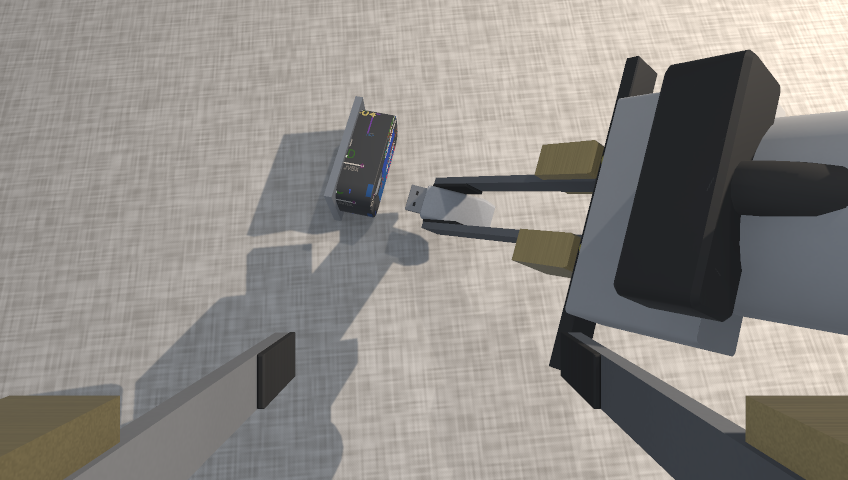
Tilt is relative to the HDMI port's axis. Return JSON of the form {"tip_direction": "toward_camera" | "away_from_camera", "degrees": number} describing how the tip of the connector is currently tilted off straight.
{"tip_direction": "away_from_camera", "degrees": 3.9}
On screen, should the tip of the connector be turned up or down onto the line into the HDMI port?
down
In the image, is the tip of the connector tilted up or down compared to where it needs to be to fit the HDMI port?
up
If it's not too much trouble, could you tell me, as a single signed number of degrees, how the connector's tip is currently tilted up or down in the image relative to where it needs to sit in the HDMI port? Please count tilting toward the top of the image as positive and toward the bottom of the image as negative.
+3.4°
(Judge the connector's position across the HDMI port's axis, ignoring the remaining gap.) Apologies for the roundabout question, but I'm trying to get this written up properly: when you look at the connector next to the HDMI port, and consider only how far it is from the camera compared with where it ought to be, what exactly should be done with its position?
Move it farther from the camera
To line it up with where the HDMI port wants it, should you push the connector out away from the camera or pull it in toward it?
Push out
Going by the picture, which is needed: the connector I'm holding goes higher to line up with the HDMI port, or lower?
higher
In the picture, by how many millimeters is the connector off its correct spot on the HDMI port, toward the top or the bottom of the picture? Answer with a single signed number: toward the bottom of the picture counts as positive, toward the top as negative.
+4.2 mm
